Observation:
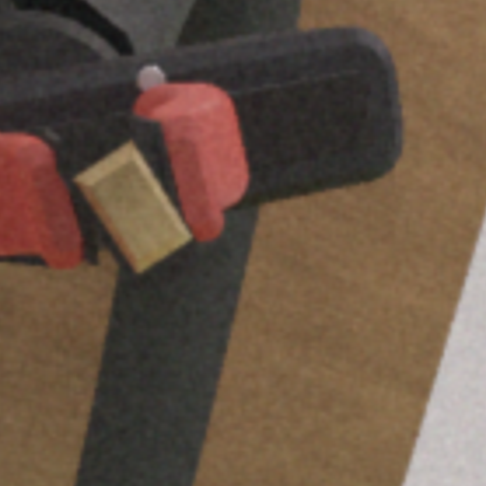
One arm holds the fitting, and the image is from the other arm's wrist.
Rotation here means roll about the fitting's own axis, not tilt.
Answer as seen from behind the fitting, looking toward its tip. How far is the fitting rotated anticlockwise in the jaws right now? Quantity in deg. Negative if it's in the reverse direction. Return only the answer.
-20
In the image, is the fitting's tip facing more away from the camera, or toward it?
Toward
